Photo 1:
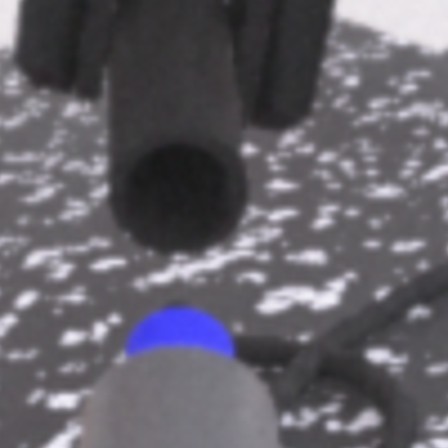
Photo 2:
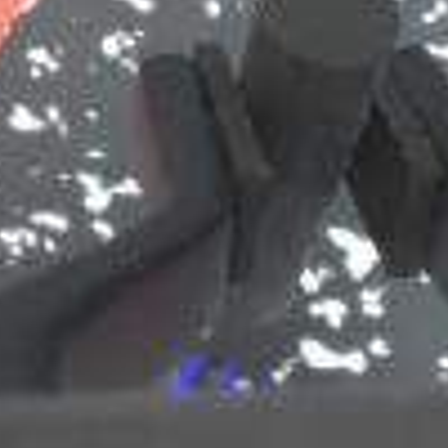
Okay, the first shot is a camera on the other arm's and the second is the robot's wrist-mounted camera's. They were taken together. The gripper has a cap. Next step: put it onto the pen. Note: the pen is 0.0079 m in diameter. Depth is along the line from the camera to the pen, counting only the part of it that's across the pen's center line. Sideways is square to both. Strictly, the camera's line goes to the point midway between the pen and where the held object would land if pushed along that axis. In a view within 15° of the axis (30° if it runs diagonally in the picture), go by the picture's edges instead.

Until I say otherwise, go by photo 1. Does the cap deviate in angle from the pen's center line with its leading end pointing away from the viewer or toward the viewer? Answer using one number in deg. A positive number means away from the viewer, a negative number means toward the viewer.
+3
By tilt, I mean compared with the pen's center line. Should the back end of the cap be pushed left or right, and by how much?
Right, 2°
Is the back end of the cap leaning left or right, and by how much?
Left, 2°
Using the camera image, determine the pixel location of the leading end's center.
(178,195)
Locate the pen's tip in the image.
(179,315)
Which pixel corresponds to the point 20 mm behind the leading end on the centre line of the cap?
(171,77)
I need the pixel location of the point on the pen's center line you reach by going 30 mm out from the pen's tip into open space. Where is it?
(179,132)
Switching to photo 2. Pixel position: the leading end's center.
(242,279)
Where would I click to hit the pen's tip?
(214,360)
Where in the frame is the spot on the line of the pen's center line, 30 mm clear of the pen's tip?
(264,219)
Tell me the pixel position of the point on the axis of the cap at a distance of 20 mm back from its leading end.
(274,178)
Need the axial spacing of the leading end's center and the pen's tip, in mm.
18.4 mm
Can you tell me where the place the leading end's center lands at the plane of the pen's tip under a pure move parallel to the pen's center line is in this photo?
(214,360)
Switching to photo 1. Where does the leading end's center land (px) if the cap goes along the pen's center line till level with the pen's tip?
(178,315)
